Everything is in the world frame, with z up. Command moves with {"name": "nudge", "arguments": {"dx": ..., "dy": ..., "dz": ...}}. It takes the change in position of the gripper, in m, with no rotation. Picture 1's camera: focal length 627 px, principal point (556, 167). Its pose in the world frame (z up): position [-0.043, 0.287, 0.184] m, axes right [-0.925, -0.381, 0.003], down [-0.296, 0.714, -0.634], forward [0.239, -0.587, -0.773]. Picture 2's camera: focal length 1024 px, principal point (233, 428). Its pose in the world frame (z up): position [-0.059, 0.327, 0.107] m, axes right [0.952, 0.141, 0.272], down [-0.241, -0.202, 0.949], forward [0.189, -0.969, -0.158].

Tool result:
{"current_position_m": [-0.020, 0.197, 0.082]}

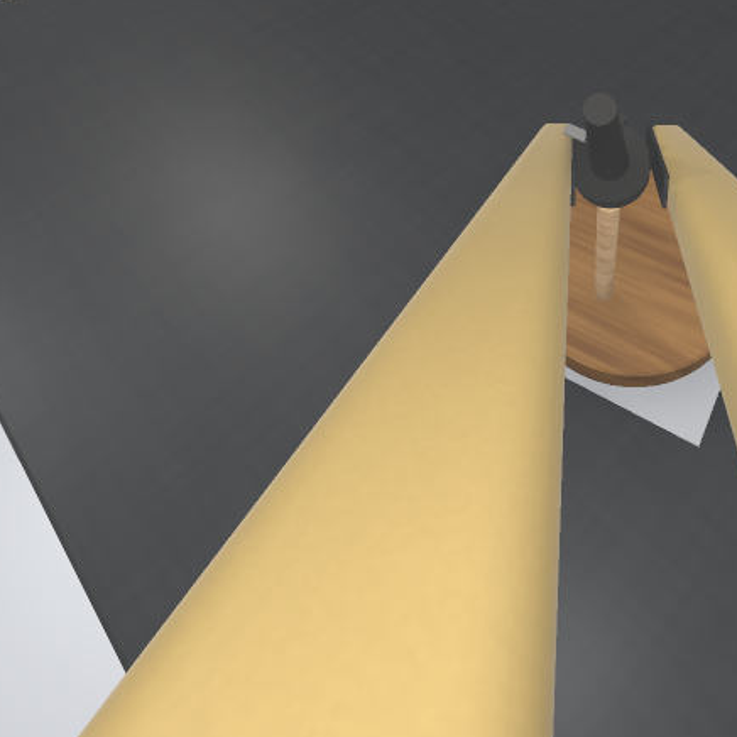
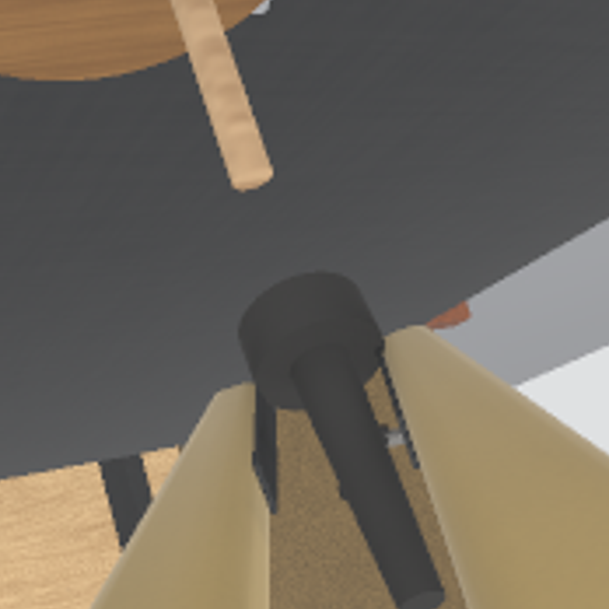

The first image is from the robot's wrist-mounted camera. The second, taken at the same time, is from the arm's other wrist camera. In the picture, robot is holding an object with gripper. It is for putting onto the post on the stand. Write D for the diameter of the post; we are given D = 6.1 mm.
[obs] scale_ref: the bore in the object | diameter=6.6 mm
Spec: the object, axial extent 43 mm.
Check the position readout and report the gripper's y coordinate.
0.197 m

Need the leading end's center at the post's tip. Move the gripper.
{"name": "nudge", "arguments": {"dx": 0.002, "dy": -0.009, "dz": -0.024}}

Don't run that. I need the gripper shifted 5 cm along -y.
{"name": "nudge", "arguments": {"dx": 0.000, "dy": -0.050, "dz": 0.000}}
